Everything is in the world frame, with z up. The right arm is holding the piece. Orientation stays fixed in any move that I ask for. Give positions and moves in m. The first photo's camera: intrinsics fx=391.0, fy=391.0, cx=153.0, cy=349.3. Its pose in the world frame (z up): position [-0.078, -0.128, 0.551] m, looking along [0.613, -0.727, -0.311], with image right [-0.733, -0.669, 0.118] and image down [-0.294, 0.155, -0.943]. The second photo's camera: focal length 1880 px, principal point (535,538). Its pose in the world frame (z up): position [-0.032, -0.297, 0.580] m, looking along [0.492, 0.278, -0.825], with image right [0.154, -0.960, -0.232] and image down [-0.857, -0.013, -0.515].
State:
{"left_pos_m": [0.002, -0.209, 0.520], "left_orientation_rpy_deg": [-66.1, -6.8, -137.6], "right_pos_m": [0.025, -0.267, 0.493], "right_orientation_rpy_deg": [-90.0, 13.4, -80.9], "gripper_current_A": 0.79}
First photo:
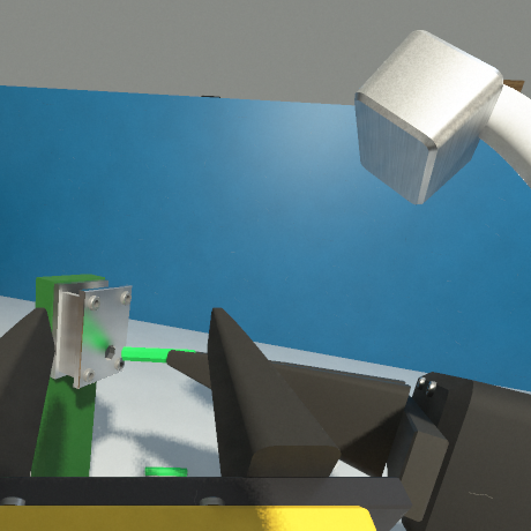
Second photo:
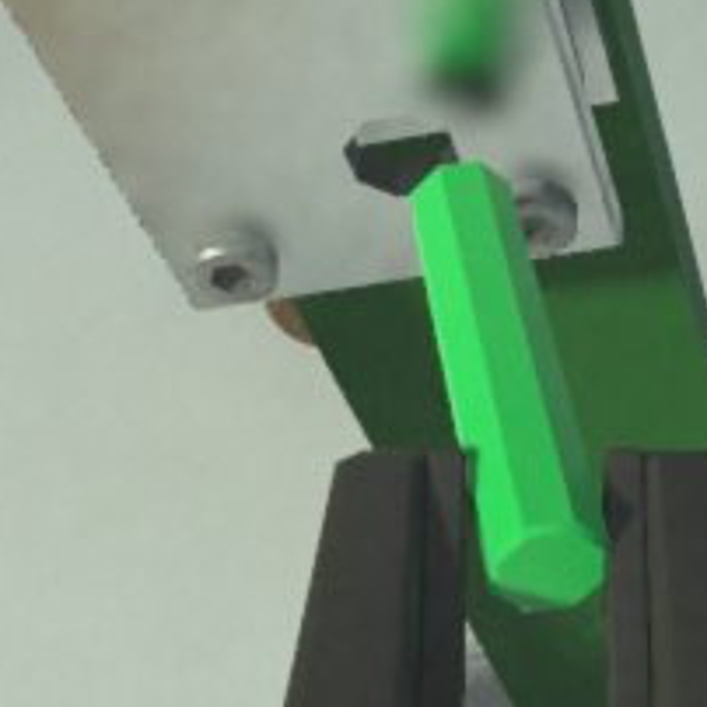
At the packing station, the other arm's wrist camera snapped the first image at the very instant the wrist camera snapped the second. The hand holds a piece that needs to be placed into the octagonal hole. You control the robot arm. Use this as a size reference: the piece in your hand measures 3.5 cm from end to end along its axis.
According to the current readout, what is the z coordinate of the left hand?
0.520 m
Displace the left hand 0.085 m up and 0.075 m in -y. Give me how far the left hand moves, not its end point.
[0.000, -0.075, 0.085]
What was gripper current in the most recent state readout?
0.79 A
